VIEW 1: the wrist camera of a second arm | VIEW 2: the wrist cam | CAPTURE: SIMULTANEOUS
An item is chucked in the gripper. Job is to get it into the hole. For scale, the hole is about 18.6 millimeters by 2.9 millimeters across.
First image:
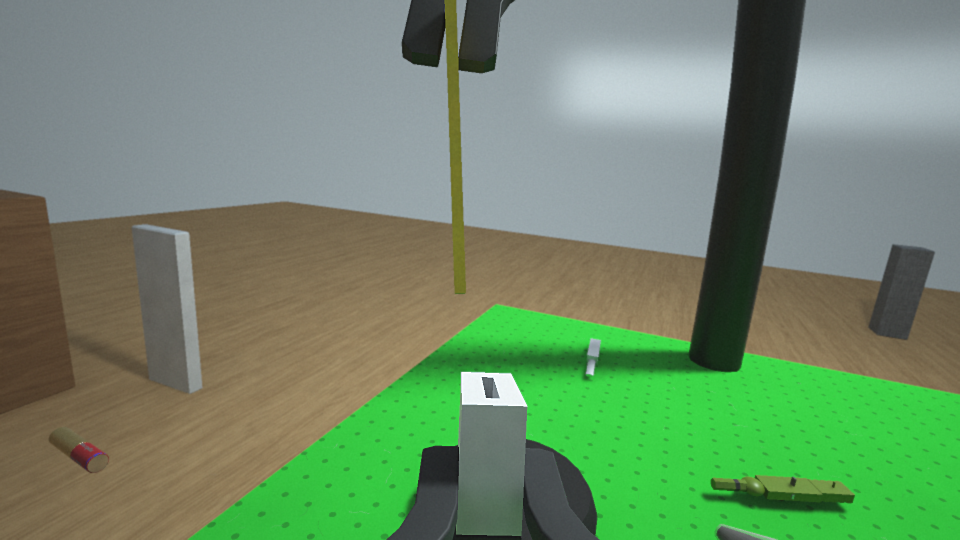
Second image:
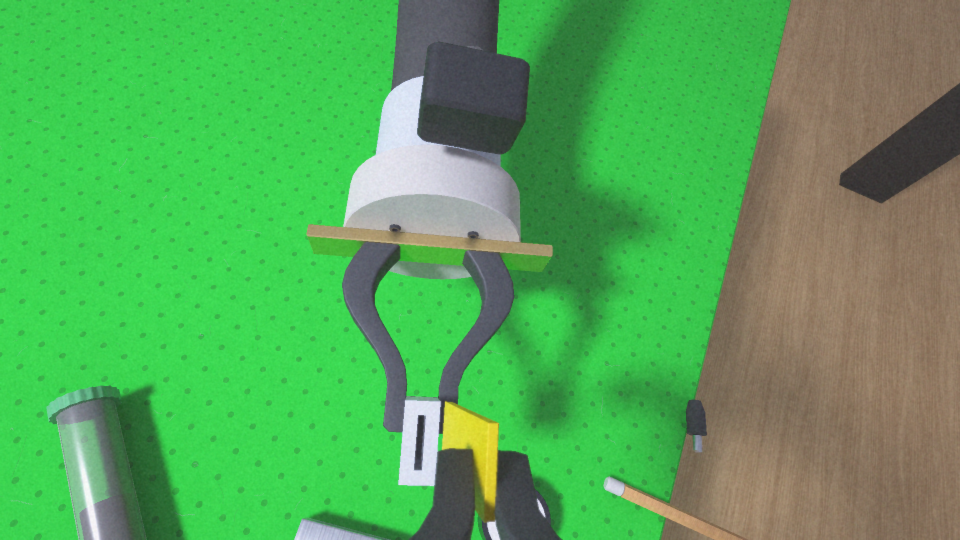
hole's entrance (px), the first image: x=489, y=386
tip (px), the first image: x=460, y=291
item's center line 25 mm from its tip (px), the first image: x=456, y=171
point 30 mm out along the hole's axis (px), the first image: x=496, y=252
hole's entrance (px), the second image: x=419, y=442
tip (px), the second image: x=446, y=431
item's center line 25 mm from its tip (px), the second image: x=460, y=443
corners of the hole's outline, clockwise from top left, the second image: x=417, y=414, x=426, y=415, x=422, y=470, x=413, y=470
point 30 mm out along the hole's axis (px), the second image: x=420, y=458
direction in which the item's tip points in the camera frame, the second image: [-0.21, 0.20, 0.96]
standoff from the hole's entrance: 21 mm
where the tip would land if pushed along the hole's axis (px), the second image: x=442, y=423
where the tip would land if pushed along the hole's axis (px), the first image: x=455, y=393
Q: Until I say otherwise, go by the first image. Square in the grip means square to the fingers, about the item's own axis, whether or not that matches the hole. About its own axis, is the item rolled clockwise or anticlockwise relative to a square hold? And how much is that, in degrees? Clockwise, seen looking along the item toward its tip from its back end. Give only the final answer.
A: 0°
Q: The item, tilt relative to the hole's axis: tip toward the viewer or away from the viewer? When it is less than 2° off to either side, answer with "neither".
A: neither
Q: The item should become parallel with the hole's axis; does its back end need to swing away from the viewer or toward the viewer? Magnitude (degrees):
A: 0°
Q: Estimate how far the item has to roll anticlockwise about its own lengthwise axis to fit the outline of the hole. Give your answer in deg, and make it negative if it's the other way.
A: 0
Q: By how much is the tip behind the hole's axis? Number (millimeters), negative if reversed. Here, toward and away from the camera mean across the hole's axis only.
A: -7
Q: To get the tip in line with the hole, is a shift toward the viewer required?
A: no
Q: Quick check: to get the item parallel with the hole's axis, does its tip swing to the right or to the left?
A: left
